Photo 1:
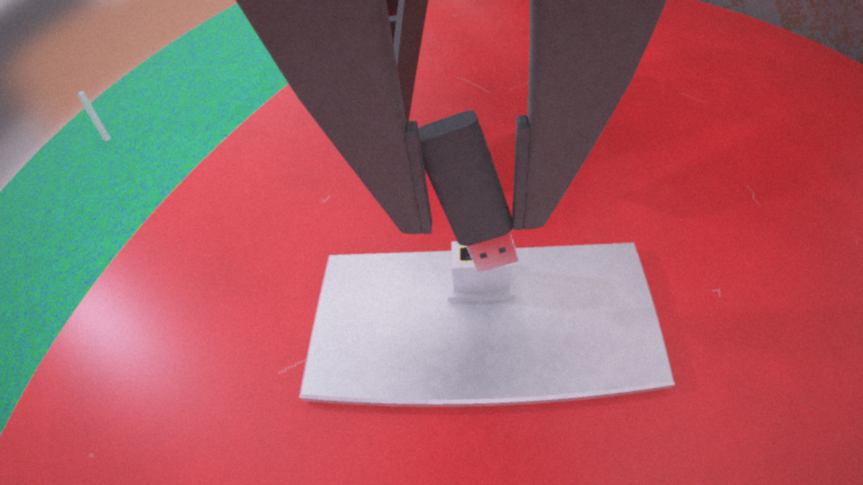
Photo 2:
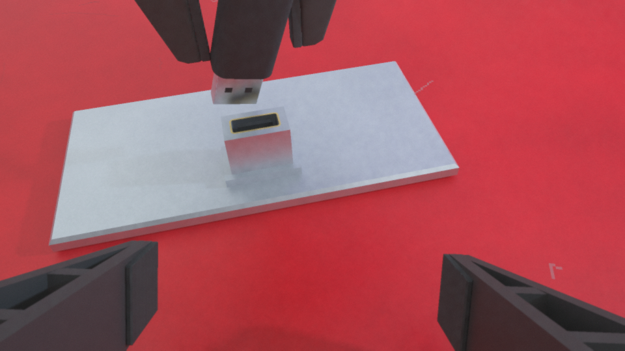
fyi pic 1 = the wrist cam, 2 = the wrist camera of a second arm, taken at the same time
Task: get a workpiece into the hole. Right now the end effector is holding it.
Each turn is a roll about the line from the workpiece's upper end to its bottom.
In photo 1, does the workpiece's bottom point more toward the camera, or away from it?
Away

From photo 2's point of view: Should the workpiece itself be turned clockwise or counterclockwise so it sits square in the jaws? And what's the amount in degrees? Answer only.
Clockwise, 2 degrees
